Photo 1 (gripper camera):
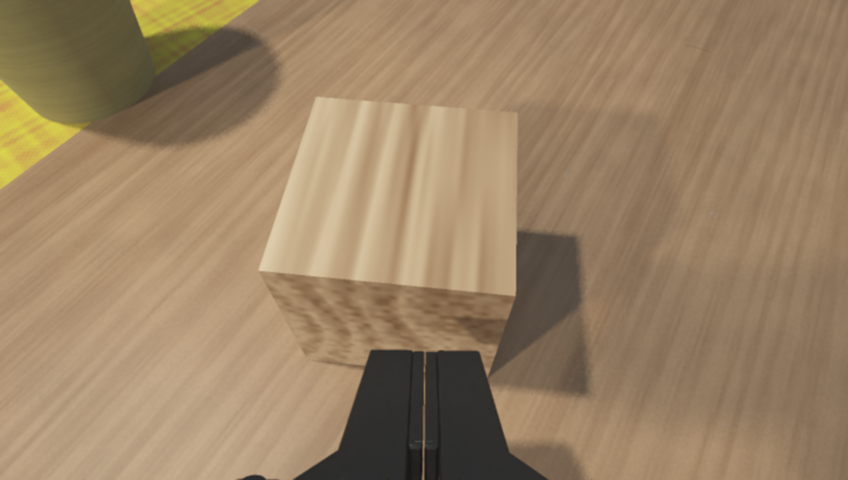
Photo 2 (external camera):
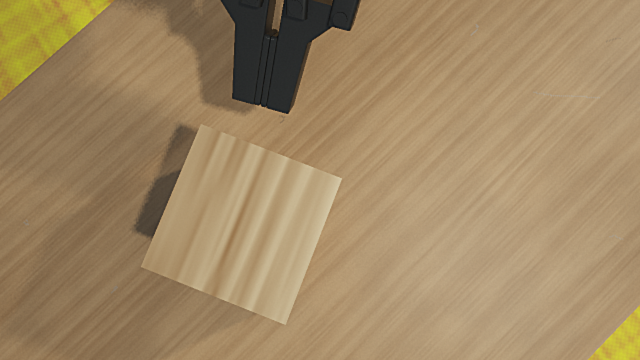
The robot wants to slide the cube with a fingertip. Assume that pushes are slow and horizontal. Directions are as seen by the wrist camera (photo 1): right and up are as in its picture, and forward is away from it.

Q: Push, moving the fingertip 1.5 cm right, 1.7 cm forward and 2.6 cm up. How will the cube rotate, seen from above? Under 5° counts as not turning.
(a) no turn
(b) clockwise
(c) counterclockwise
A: c
